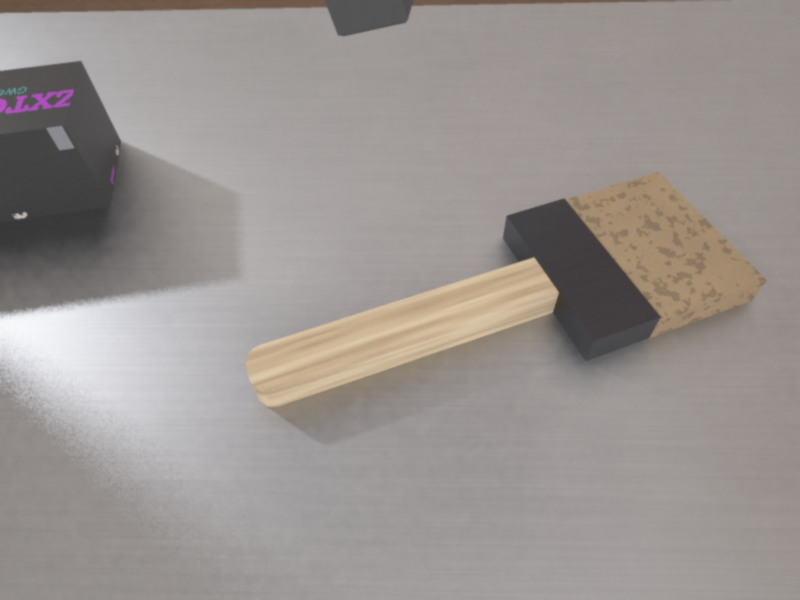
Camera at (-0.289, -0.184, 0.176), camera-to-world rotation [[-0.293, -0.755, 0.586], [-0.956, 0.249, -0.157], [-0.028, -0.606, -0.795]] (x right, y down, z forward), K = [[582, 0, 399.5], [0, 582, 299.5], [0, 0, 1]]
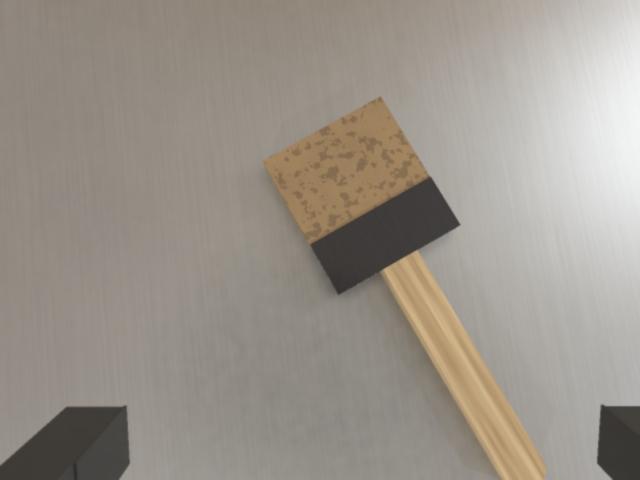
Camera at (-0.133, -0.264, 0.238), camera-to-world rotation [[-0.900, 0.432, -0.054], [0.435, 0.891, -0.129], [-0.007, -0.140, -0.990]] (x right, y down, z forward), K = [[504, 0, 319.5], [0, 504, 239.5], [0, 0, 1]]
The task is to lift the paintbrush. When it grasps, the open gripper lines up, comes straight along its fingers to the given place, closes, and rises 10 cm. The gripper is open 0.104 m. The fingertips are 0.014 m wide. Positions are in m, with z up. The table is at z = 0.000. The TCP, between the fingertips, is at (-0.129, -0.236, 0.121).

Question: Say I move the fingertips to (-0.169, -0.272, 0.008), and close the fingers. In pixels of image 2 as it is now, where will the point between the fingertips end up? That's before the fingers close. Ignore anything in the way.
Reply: (387, 260)

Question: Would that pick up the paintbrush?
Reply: Yes

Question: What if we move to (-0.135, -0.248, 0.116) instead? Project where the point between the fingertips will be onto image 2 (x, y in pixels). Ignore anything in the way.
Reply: (363, 370)

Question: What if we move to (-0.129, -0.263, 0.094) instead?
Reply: (312, 321)
